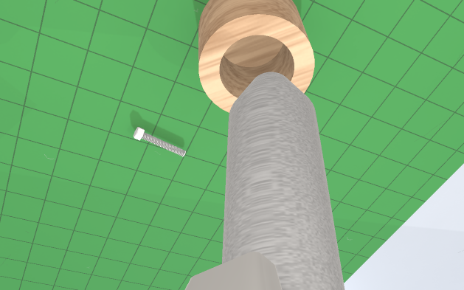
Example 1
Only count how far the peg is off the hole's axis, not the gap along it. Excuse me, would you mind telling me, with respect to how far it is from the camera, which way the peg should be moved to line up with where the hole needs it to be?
Farther from the camera

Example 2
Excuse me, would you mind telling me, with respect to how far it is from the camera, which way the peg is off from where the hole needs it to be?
Too near the camera

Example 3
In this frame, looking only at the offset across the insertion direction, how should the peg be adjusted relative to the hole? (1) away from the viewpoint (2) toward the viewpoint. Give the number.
1

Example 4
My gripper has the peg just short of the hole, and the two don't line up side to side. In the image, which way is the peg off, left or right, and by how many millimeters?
Right, 3 mm

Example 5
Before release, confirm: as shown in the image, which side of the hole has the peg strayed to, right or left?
Right

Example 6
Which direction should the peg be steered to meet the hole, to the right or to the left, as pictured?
It should be steered to the left.

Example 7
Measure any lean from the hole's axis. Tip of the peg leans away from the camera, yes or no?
No

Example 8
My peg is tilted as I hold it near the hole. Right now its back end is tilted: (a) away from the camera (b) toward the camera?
a

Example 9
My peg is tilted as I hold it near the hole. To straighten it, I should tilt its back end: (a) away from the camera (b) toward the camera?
b

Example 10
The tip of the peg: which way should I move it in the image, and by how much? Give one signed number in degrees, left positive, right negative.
5°

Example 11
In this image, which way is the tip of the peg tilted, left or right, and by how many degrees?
Right, 5 degrees
